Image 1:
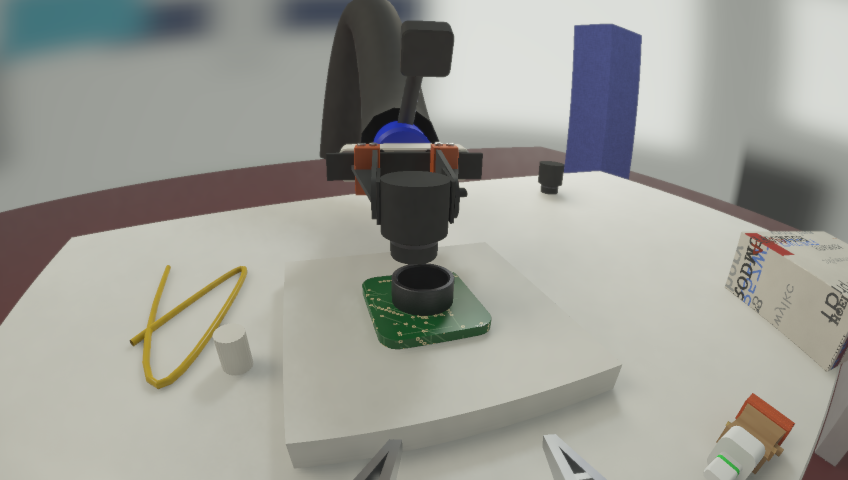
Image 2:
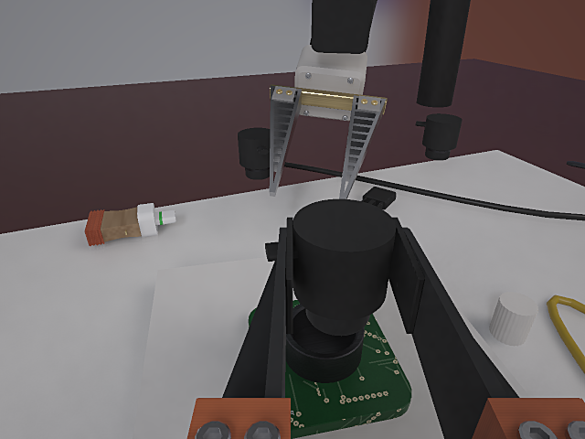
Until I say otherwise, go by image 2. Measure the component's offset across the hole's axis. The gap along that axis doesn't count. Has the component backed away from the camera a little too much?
No
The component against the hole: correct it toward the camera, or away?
away
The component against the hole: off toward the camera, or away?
toward the camera
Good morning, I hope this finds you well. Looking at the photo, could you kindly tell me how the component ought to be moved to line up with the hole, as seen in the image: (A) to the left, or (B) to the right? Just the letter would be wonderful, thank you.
A
